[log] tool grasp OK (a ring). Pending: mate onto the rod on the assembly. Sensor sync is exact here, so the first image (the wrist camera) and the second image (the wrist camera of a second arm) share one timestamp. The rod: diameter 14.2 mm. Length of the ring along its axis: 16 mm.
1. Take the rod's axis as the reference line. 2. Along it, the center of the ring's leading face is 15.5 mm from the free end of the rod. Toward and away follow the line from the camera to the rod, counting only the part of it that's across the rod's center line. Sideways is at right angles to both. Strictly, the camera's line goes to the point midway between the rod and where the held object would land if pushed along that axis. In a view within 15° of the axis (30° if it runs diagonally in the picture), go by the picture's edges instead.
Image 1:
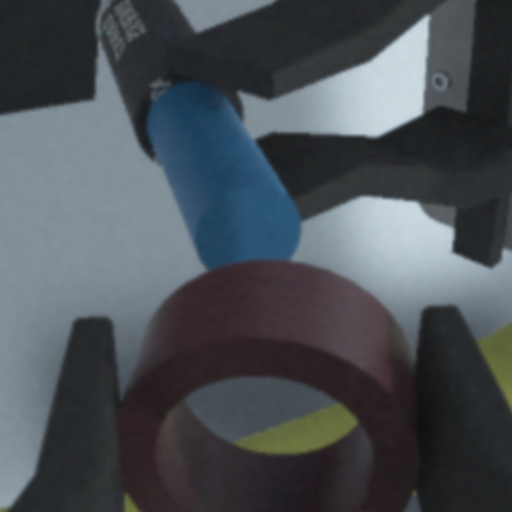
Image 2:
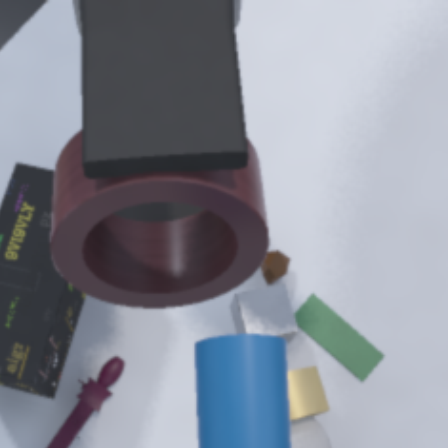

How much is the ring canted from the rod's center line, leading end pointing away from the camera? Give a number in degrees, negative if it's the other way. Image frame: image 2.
-19
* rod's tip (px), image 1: (248,235)
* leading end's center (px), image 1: (275,378)
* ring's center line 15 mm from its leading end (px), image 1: (264,459)
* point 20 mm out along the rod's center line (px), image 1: (290,316)
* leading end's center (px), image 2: (160,251)
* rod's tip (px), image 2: (240,343)
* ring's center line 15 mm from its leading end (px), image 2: (157,181)
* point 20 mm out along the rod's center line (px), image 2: (234,221)
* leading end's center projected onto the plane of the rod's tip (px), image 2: (163,346)
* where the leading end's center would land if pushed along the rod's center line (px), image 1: (246,312)
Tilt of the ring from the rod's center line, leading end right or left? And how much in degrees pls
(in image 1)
right, 18 degrees
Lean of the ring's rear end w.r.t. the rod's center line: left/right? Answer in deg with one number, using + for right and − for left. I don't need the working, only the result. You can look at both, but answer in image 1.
-18
